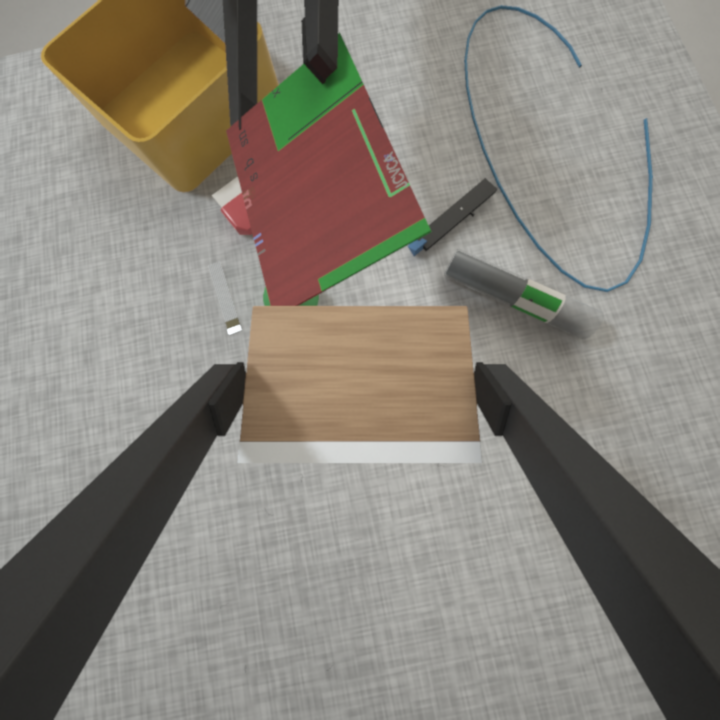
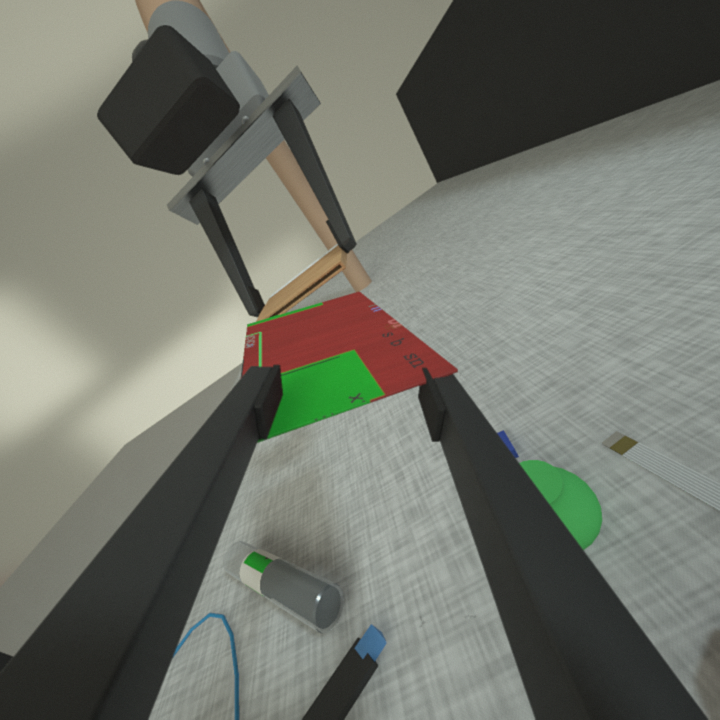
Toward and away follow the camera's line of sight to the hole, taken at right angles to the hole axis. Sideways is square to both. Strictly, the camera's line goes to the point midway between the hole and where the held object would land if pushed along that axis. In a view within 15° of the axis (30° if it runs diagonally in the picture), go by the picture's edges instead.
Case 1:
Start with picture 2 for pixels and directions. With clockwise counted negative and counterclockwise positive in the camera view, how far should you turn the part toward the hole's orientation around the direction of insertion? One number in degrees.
+25°
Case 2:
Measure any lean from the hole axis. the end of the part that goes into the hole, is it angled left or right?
left
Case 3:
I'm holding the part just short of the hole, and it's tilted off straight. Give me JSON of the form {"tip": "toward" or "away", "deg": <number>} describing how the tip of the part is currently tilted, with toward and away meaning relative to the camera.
{"tip": "away", "deg": 14}
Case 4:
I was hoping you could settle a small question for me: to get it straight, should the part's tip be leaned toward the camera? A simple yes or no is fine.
Yes
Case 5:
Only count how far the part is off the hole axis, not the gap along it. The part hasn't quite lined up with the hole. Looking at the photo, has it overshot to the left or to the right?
It has overshot to the right.
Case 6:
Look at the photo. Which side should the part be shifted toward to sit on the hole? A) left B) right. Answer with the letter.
A
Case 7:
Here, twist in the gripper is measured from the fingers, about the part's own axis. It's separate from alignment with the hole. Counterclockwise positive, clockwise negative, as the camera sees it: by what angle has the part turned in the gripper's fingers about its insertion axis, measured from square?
14°
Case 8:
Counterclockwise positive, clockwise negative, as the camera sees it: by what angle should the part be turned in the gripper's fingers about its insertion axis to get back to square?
-14°
